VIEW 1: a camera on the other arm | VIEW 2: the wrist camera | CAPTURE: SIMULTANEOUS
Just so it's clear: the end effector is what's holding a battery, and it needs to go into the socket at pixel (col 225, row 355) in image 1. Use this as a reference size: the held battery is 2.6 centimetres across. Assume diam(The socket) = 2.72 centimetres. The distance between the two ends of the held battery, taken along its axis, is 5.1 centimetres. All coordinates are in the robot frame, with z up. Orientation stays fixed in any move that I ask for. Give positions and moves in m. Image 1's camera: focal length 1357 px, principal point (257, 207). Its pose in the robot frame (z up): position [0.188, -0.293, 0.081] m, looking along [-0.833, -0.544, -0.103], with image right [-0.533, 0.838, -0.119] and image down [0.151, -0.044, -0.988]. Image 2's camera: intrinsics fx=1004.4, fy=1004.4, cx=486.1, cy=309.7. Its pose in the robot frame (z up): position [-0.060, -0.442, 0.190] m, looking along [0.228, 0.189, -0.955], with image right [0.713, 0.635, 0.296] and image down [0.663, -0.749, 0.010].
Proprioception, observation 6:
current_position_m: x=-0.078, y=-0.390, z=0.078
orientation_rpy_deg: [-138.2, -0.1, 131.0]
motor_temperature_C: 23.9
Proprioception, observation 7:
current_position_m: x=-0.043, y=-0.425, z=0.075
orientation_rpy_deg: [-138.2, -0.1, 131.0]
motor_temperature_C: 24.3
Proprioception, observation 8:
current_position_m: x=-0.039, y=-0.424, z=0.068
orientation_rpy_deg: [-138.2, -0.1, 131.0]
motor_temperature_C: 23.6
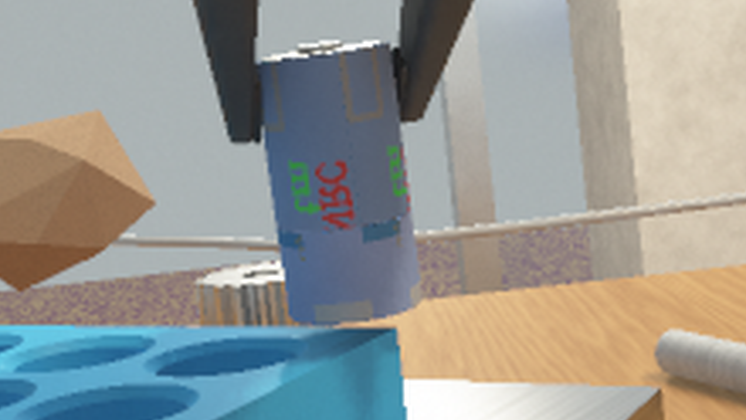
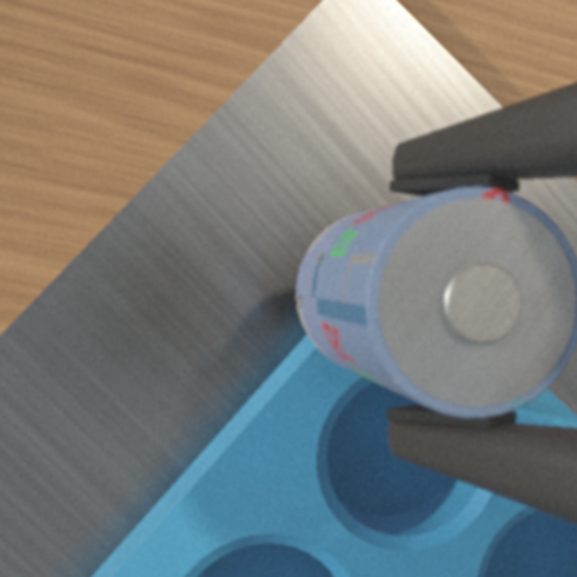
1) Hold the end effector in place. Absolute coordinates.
x=-0.039, y=-0.424, z=0.068

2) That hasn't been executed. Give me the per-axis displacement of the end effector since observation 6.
x=0.039, y=-0.034, z=-0.010

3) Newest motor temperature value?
23.6 C
